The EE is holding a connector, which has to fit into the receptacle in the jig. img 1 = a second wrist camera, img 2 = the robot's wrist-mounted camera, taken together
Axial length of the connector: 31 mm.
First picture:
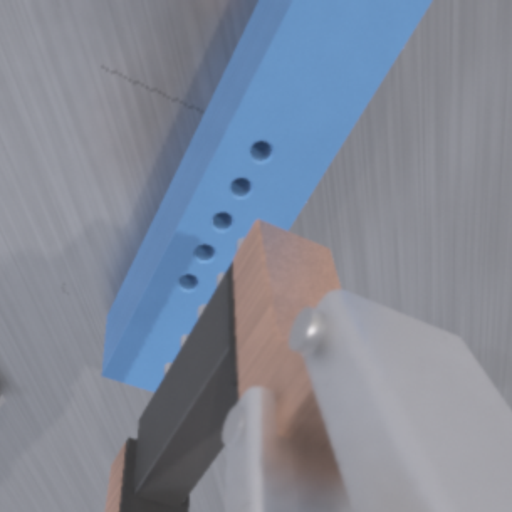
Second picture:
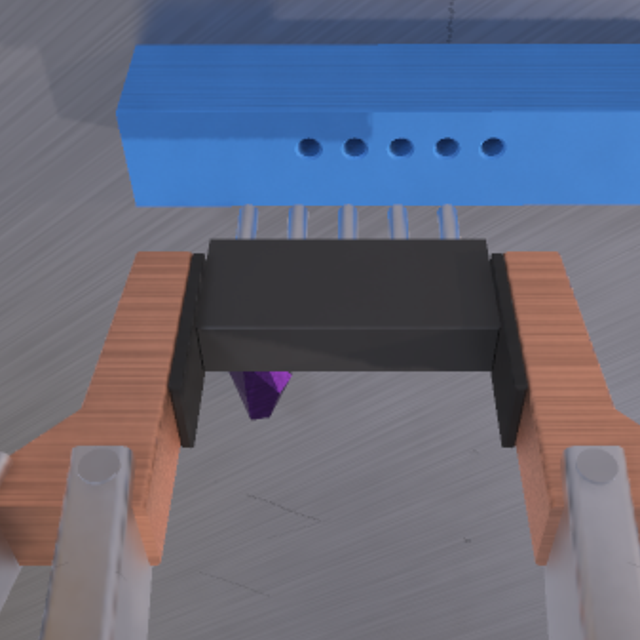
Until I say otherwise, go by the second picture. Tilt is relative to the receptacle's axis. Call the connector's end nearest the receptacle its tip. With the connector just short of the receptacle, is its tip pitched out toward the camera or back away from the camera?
Back away from the camera

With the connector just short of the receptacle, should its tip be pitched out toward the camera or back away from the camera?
Out toward the camera

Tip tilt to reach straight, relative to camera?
2.0° toward the camera.

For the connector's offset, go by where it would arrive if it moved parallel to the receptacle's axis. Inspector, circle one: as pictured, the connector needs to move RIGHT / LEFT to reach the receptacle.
Right

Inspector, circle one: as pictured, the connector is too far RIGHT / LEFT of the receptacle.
Left
